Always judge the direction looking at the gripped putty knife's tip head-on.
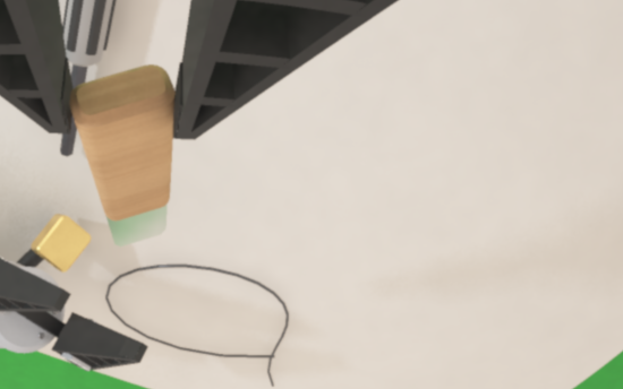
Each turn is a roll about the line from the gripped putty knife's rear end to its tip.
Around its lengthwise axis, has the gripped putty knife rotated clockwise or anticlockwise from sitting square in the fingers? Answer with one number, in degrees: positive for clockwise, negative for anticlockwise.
20
